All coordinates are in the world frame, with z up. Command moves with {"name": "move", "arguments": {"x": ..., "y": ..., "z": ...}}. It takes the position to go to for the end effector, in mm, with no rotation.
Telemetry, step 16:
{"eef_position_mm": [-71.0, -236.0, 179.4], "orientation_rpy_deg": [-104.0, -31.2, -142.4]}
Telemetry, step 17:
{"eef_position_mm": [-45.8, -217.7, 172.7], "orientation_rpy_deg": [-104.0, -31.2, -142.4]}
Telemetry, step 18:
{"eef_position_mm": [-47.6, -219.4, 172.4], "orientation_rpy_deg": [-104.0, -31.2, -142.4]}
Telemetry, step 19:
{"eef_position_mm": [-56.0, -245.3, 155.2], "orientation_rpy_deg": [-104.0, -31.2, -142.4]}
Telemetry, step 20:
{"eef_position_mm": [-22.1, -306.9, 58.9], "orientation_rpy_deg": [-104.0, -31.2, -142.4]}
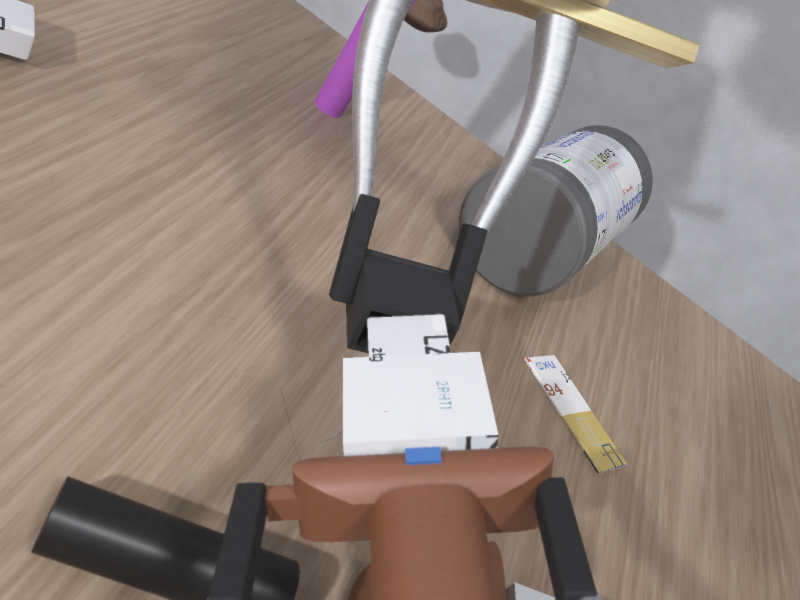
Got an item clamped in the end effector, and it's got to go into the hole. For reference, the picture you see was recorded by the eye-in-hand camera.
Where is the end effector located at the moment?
[-22.1, -306.9, 58.9]
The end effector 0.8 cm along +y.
{"name": "move", "arguments": {"x": -22.1, "y": -298.9, "z": 58.9}}
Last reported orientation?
[-104.0, -31.2, -142.4]
